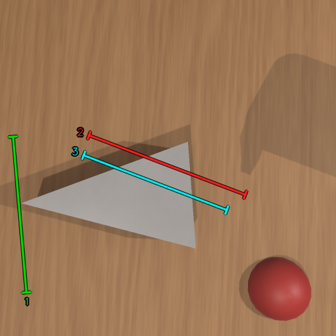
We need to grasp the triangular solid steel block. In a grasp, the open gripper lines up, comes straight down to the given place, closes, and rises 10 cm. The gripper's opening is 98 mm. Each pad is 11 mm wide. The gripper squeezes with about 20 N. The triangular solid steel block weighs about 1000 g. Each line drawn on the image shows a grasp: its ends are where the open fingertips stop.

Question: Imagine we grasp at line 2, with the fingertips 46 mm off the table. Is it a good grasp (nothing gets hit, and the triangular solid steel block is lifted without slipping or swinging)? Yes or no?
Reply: No
